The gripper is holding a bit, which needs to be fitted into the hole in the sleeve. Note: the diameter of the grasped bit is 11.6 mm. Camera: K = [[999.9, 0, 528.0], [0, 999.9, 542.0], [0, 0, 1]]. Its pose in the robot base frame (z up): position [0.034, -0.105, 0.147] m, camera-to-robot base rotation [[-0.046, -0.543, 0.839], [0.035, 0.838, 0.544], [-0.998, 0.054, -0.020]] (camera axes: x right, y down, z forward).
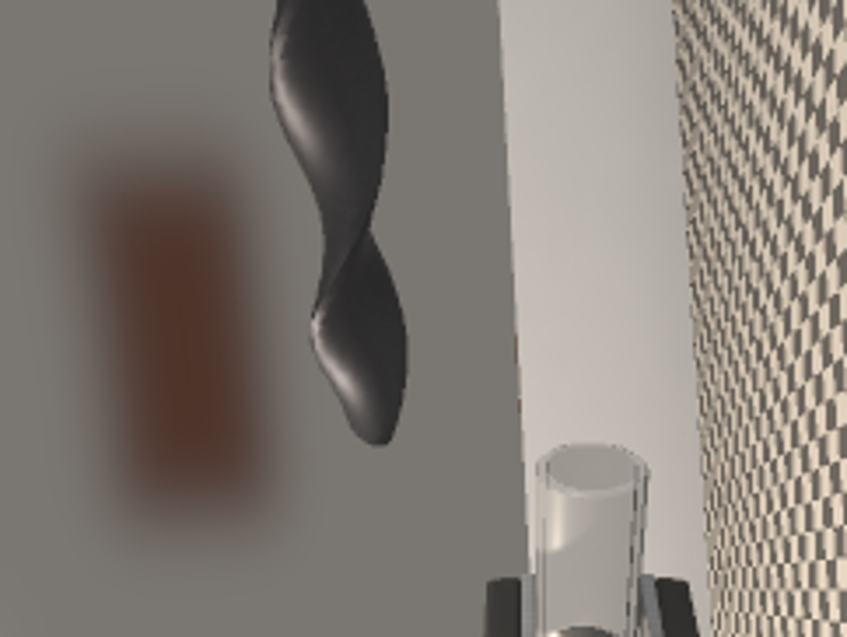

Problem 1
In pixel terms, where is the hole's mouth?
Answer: [591, 466]
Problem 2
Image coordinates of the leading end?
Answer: [368, 421]
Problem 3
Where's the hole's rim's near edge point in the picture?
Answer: [597, 490]
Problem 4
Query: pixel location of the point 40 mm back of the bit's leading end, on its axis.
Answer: [330, 104]
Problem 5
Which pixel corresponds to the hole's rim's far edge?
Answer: [587, 445]
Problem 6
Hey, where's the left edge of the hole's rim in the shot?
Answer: [545, 468]
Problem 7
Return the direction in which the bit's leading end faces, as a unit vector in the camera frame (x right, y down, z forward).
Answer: [-0.01, 0.72, 0.70]
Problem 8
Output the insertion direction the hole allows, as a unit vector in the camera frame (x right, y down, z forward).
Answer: [0.00, 0.84, 0.54]
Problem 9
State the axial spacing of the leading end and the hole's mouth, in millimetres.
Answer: 8.4 mm
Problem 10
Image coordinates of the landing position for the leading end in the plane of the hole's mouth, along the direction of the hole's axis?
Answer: [374, 478]
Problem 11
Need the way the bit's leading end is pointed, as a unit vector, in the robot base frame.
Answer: [0.20, 0.98, 0.04]
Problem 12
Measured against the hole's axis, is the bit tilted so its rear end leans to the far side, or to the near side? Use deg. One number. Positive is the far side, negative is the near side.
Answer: -11
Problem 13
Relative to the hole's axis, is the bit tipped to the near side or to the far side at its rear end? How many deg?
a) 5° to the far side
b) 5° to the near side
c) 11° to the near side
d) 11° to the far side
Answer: c
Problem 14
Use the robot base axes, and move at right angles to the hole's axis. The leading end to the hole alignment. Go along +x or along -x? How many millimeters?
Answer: +x, 1.6 mm
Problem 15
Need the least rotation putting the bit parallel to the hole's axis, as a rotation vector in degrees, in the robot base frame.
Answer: [0, 0, 11]
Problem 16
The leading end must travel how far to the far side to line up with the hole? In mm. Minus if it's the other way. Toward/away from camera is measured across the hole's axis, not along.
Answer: 1.4
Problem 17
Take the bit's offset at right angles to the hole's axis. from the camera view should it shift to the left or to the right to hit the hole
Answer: to the right
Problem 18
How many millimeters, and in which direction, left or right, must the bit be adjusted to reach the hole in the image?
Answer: 29.3 mm, right
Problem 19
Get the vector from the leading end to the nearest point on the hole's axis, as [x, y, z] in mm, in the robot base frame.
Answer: [1.6, 0.9, -29.3]
